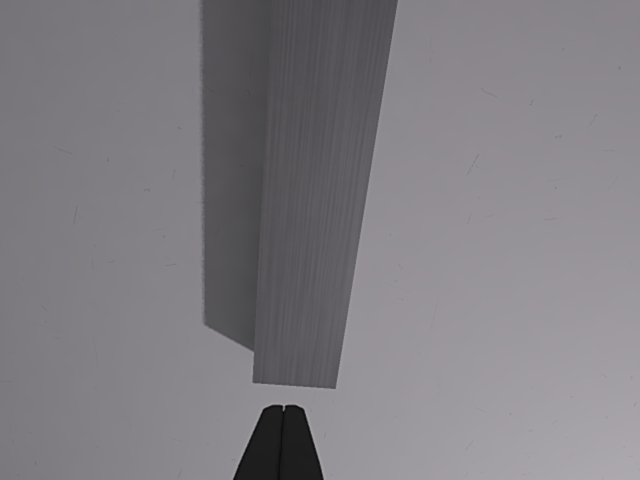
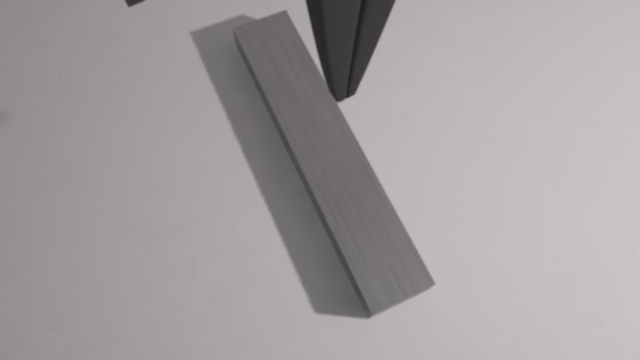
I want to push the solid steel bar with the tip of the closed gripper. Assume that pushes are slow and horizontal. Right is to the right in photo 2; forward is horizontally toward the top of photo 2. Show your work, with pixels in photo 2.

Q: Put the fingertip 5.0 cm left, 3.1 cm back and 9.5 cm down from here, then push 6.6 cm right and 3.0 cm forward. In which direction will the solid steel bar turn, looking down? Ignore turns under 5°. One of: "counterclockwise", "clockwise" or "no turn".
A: Center of mass: (323, 150)
Path: (243, 231) to (359, 183)
Looking along the push, its line passes 3.0 cm right of the center of mass.
Pushing on the right turns it counterclockwise.
Answer: counterclockwise
